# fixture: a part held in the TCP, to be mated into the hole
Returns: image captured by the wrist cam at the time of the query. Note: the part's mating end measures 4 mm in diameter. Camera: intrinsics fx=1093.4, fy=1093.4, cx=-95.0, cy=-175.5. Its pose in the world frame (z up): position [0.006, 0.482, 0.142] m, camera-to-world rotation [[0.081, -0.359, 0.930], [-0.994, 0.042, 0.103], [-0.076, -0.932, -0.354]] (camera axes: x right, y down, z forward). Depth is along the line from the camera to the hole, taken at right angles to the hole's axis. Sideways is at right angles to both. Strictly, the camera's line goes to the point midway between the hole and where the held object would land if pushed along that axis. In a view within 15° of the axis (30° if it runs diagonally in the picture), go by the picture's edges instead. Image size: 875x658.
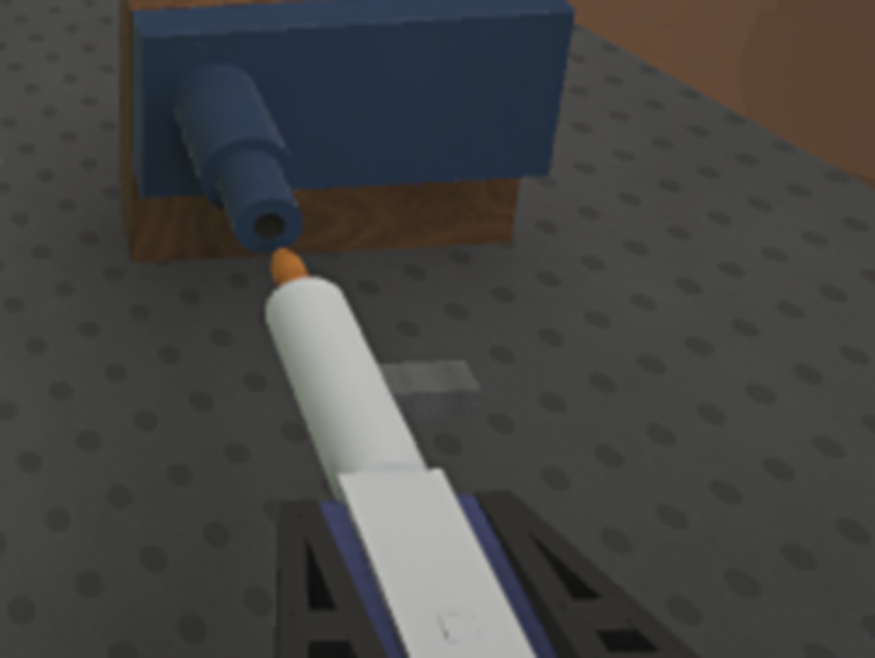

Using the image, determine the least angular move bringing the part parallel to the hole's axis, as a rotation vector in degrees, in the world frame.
[0, 0, 0]
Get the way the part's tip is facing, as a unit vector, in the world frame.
[1.00, 0.07, 0.00]
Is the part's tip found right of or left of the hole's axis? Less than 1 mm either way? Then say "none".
none
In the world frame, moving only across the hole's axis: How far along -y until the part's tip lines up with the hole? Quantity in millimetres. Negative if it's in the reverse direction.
0.0
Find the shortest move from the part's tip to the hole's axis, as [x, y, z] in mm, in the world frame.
[0.0, 0.0, 0.0]
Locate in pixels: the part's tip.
(281, 255)
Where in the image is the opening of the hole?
(269, 226)
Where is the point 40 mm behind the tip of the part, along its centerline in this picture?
(417, 568)
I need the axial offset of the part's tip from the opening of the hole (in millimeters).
5.3 mm
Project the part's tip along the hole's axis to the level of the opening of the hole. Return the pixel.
(269, 226)
